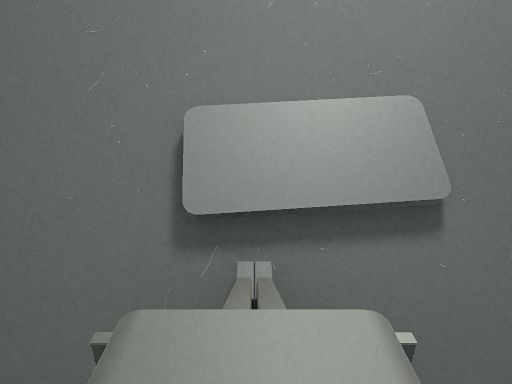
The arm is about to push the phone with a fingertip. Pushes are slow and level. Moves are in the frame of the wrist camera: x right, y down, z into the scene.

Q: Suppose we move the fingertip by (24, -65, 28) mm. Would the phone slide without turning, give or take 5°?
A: No.

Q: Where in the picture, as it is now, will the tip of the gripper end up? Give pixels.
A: (290, 157)

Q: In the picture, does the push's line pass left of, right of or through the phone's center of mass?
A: Left of it
